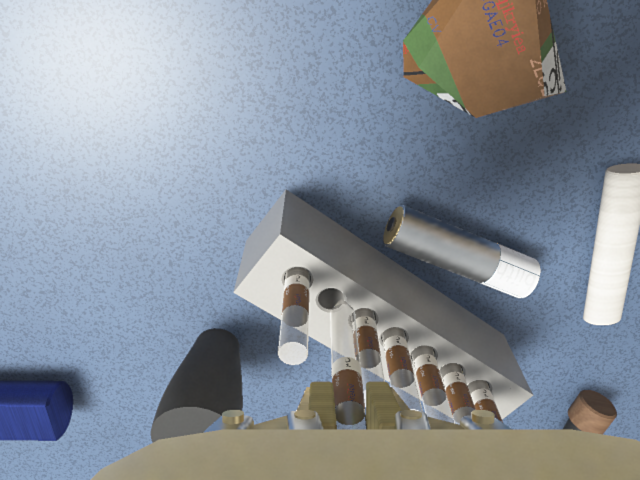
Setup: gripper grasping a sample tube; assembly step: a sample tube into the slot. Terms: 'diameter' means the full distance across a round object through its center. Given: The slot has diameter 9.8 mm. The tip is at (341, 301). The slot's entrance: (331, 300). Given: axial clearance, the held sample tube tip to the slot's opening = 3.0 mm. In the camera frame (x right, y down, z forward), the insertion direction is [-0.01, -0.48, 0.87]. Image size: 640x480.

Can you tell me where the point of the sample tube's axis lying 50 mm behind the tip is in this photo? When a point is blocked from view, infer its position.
(348, 402)
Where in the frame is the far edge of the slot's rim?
(331, 310)
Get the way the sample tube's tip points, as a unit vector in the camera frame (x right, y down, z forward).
[0.00, -0.45, 0.89]
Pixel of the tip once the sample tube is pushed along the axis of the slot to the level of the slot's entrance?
(341, 297)
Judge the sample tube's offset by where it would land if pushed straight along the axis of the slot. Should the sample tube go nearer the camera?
No
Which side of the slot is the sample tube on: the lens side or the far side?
the lens side
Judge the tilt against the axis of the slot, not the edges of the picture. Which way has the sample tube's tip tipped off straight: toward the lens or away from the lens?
Away from the lens, by 2.0°.
